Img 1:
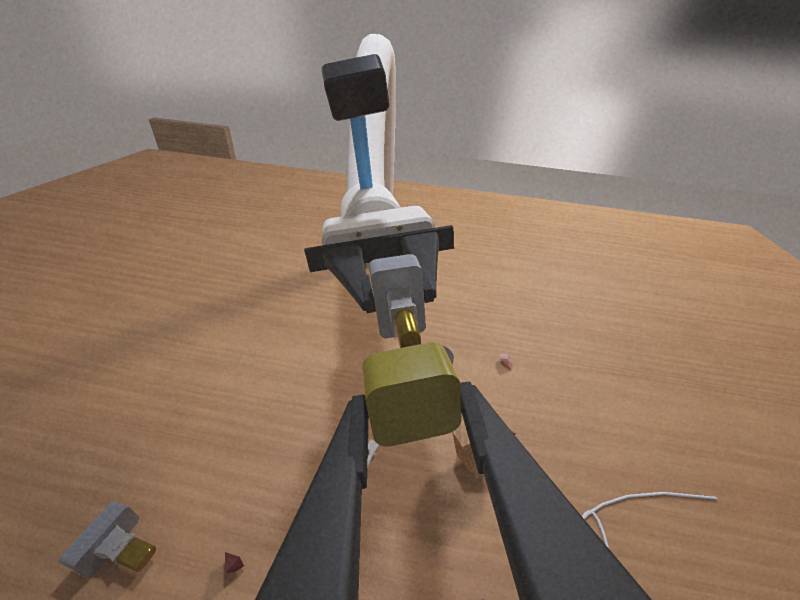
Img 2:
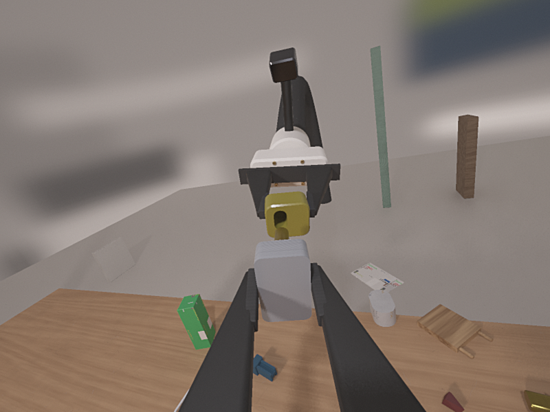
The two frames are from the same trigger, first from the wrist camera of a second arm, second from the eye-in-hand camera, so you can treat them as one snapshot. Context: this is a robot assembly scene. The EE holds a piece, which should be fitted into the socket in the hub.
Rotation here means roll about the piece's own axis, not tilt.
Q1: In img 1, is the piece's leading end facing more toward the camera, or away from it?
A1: Toward
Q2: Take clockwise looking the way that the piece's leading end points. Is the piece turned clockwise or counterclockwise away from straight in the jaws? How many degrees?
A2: 0°
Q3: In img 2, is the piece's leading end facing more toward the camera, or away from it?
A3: Away
